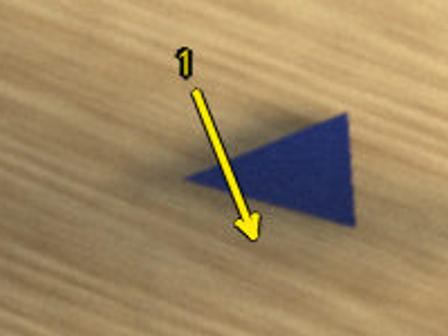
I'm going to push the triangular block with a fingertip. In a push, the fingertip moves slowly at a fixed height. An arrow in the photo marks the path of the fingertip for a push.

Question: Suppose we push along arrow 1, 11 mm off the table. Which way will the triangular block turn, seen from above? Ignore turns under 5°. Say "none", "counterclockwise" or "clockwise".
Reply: counterclockwise

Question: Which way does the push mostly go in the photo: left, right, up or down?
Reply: down

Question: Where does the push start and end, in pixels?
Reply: From [196, 92] to [253, 235]
